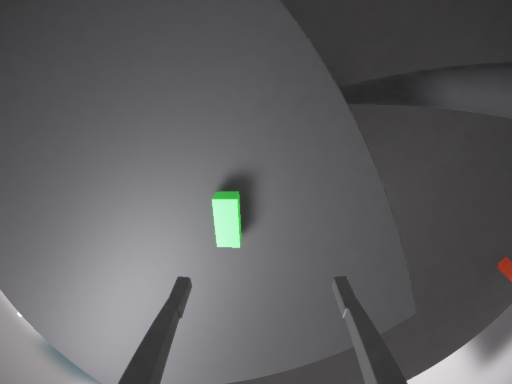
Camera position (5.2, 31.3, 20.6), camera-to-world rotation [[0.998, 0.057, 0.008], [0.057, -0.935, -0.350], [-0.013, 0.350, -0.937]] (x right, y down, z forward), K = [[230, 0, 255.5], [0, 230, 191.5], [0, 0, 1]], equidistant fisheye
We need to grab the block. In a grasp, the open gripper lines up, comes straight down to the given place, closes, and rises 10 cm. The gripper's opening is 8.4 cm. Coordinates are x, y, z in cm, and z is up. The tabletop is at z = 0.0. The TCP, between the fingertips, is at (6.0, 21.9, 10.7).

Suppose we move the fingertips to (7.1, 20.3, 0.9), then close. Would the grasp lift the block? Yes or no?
No

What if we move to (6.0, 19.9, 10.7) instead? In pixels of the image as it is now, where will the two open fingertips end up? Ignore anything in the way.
(194, 303) and (325, 303)

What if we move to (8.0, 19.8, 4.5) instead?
(234, 253) and (330, 251)

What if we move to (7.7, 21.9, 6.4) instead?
(228, 245) and (339, 243)

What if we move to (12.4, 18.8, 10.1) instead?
(290, 313) and (395, 300)
